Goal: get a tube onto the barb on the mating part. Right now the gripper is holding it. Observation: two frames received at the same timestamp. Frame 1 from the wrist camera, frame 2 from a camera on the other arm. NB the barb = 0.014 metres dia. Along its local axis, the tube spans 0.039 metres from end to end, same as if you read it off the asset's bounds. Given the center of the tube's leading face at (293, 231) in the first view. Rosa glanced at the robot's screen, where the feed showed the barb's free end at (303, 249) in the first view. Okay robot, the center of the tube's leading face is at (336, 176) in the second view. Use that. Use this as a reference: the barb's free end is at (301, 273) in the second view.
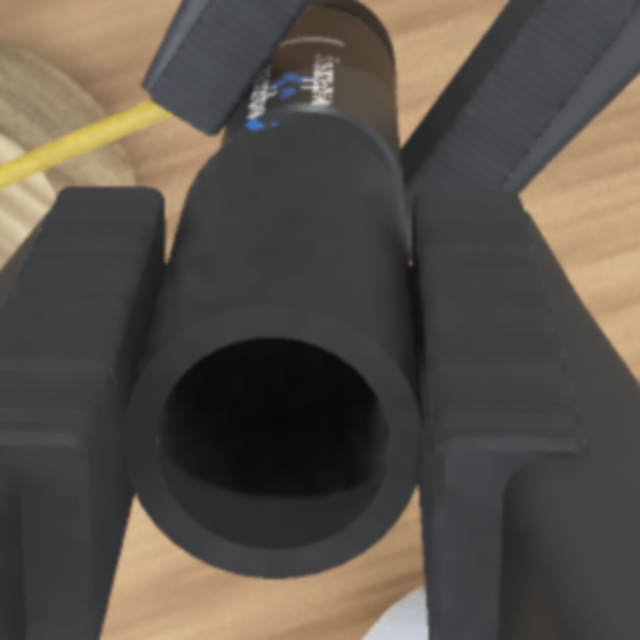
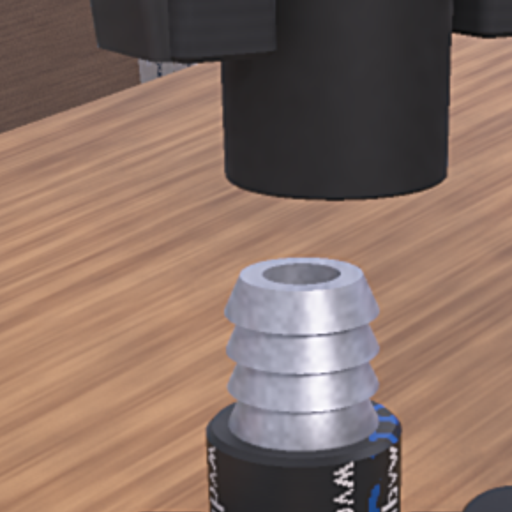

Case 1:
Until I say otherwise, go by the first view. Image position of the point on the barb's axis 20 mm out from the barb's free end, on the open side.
(296, 339)
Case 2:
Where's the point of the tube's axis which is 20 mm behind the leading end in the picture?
(284, 325)
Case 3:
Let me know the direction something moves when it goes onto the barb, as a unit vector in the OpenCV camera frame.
[0.02, -0.28, 0.96]
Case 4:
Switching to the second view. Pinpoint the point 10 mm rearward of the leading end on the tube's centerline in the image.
(335, 50)
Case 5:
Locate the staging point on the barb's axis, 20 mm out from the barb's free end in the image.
(297, 37)
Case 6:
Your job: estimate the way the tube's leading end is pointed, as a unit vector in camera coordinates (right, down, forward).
[0.00, 0.90, 0.44]
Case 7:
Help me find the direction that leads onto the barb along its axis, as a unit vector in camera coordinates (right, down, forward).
[0.00, 0.90, 0.44]
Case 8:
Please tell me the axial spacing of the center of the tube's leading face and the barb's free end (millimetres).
9.4
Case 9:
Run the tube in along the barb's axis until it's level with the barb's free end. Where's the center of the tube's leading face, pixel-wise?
(336, 286)
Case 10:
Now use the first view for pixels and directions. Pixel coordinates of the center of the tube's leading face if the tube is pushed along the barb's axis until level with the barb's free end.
(297, 194)
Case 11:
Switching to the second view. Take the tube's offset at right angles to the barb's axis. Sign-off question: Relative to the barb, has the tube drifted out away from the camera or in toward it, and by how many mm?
In toward the camera, 4.1 mm
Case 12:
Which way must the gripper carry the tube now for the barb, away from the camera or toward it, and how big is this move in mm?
Away from the camera, 4.1 mm.
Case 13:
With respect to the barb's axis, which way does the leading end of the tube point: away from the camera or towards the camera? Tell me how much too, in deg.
0°
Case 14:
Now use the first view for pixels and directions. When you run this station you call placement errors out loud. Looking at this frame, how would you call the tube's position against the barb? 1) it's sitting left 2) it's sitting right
1
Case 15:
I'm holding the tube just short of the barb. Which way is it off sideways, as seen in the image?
Left.
